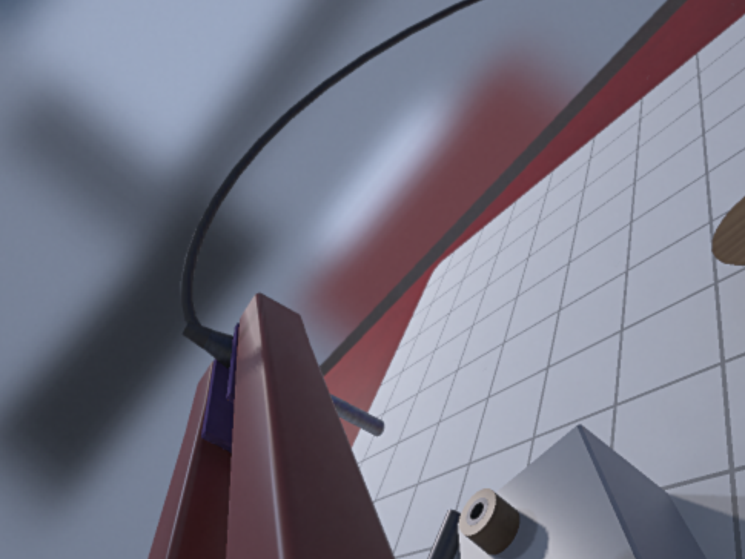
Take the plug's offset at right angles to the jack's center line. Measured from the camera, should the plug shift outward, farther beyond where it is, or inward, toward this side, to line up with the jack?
Outward
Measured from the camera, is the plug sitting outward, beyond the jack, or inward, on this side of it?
Inward
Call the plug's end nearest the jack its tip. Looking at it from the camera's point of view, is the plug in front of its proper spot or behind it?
front
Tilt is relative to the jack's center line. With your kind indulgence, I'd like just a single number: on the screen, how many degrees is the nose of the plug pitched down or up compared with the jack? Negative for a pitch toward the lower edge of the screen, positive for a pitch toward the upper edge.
+12°
